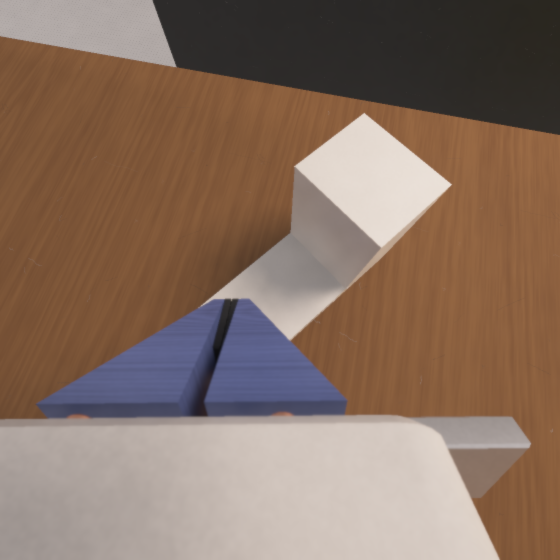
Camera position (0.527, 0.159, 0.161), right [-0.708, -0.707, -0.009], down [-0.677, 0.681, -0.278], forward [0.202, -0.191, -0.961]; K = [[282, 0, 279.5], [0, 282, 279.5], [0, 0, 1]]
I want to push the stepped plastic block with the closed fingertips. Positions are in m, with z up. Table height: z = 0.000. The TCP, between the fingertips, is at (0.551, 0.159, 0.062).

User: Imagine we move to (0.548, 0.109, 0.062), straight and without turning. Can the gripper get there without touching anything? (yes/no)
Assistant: no
